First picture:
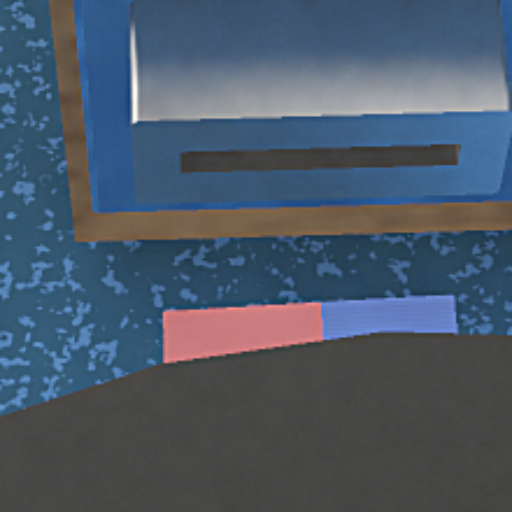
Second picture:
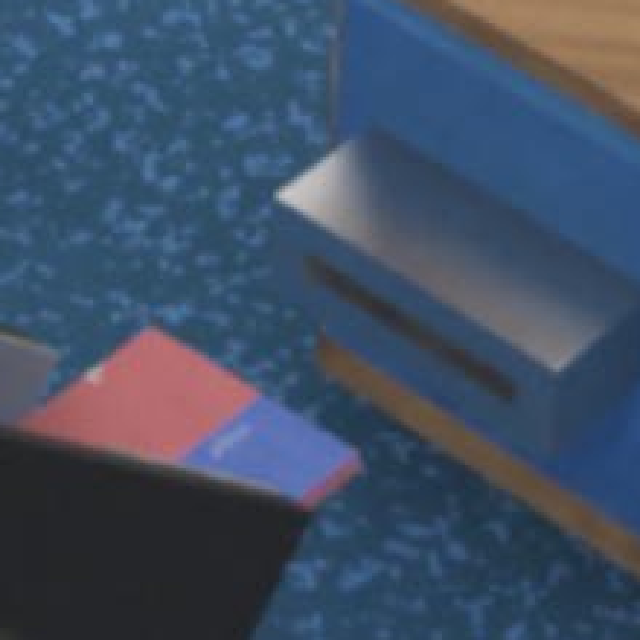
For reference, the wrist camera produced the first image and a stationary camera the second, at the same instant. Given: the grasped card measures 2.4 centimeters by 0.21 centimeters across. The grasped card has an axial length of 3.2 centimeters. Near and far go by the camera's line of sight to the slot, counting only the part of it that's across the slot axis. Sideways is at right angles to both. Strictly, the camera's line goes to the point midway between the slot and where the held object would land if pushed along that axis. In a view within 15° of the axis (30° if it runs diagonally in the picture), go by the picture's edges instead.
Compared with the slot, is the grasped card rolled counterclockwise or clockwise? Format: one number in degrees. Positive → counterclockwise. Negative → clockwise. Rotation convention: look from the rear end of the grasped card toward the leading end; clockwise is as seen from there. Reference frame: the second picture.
+3
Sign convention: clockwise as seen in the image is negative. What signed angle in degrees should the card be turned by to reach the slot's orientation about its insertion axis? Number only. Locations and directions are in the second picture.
-3
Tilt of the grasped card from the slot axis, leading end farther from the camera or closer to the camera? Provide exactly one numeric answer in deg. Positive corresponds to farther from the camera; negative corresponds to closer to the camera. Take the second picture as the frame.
0
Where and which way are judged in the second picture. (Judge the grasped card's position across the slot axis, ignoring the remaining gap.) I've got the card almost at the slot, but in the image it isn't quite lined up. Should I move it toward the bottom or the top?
bottom
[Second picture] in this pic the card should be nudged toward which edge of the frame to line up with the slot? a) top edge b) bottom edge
b
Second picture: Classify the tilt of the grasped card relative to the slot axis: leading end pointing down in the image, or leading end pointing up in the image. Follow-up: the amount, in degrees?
0°
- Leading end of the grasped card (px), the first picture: (307, 309)
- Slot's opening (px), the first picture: (319, 158)
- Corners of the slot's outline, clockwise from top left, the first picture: (180, 152), (461, 144), (457, 165), (180, 173)
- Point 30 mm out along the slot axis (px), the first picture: (339, 448)
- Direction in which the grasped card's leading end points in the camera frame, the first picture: [-0.02, -0.90, 0.44]
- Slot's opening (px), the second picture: (408, 327)
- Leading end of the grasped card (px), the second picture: (254, 396)
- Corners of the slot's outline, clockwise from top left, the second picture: (304, 249), (516, 383), (514, 406), (303, 273)
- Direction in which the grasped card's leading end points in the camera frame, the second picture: [0.66, -0.42, 0.62]
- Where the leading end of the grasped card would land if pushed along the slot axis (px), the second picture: (392, 290)
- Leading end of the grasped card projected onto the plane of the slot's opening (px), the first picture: (297, 136)
